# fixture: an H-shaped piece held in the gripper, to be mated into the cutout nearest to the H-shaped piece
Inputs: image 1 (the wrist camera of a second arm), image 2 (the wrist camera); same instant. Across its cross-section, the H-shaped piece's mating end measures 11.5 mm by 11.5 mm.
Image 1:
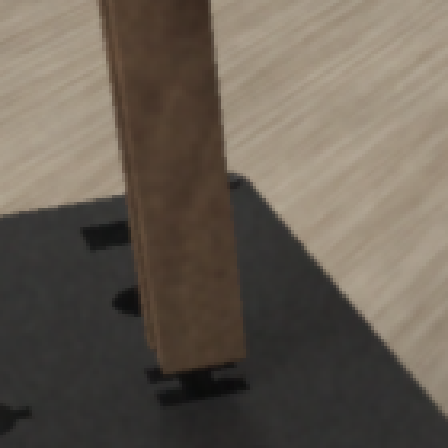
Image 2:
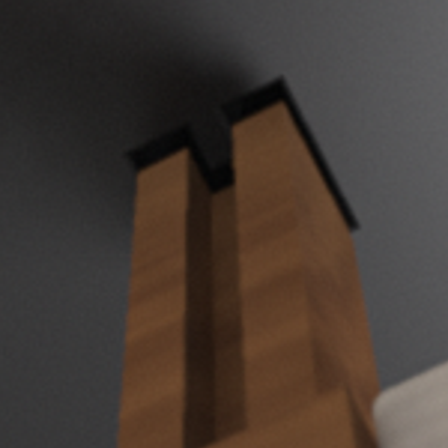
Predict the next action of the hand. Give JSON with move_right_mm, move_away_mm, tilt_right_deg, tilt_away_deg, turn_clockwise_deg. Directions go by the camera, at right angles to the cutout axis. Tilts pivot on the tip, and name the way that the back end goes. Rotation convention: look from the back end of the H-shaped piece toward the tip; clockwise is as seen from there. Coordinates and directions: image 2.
{"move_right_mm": -0.2, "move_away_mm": 0.4, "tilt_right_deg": 0, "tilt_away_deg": 0, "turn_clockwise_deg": 0}
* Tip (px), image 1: (196, 352)
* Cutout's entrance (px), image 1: (197, 378)
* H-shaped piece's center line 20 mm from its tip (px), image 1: (179, 213)
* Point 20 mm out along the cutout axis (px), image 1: (179, 242)
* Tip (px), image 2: (246, 204)
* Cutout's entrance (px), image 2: (242, 191)
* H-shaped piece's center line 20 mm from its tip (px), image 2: (251, 302)
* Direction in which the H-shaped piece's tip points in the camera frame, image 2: [0.00, -0.41, 0.91]
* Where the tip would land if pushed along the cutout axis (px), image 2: (245, 186)
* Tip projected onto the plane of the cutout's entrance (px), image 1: (199, 379)
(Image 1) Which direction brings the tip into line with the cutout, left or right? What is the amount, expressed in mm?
0.3 mm left
